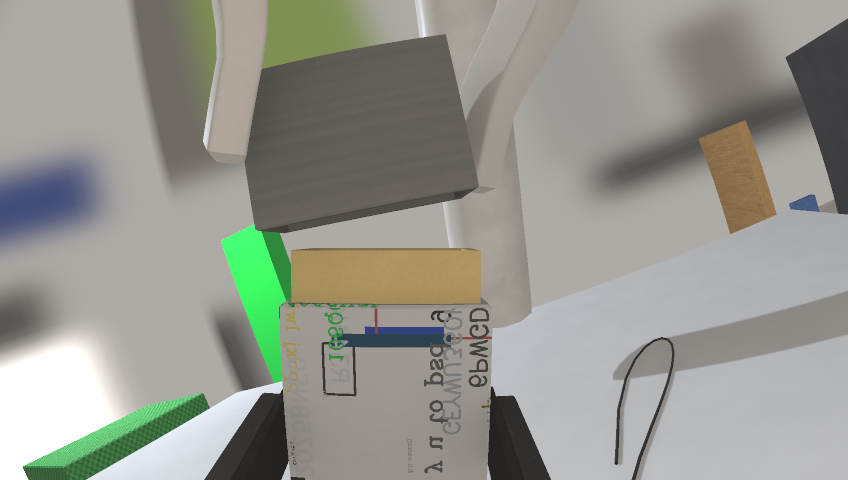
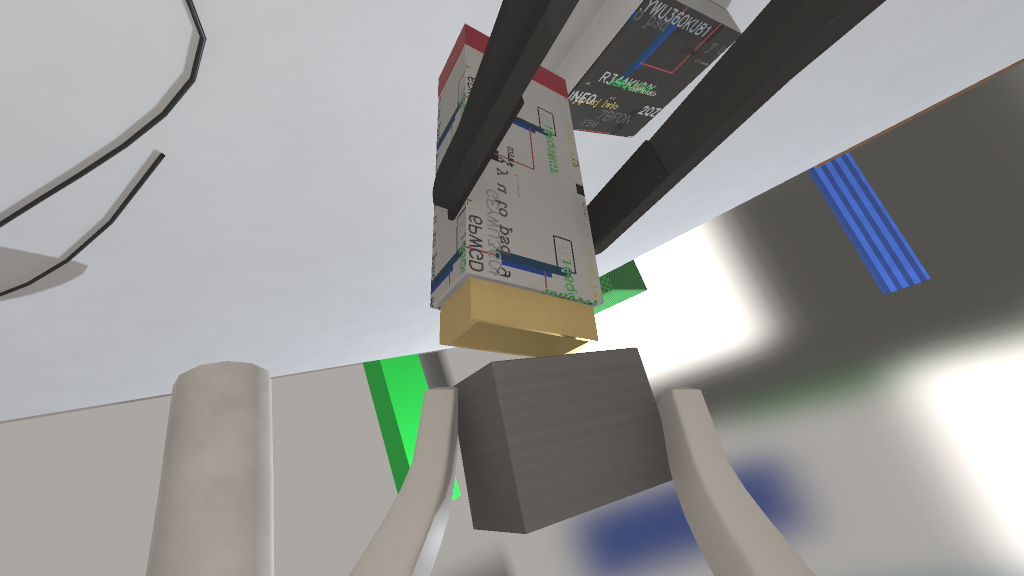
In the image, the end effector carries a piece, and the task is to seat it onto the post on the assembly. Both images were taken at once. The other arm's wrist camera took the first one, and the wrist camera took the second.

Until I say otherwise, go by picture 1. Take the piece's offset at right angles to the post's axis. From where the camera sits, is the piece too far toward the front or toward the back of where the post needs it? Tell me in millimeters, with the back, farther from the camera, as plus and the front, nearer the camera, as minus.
-5 mm

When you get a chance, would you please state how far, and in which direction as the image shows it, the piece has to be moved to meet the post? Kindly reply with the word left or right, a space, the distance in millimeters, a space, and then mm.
right 4 mm

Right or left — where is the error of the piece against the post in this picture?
Left

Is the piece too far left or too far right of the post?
left

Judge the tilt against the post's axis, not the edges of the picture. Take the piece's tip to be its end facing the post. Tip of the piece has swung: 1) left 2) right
2
